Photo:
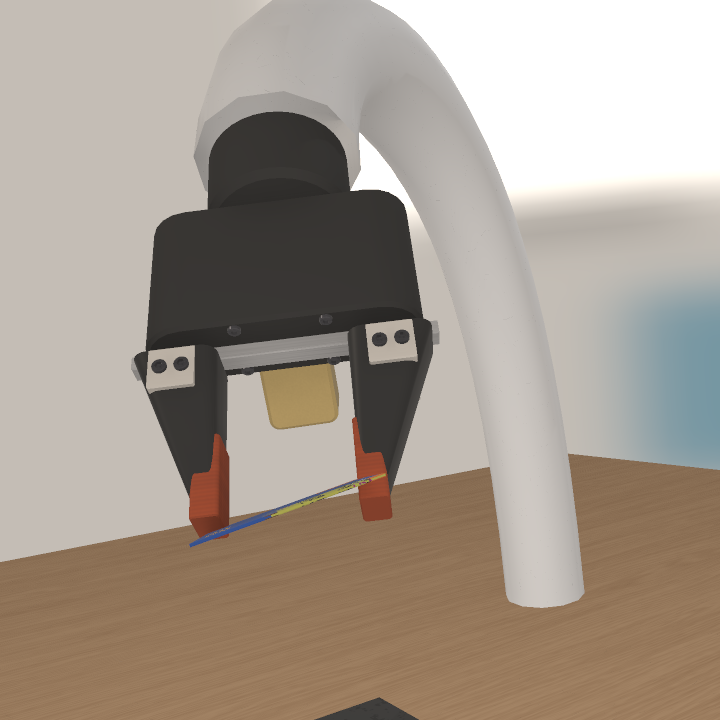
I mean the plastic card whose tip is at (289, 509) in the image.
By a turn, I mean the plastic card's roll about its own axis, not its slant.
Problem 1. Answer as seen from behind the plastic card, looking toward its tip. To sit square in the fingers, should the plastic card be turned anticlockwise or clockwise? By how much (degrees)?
anticlockwise, 13°
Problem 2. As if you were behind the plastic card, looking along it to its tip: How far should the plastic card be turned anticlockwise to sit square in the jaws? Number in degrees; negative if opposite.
13
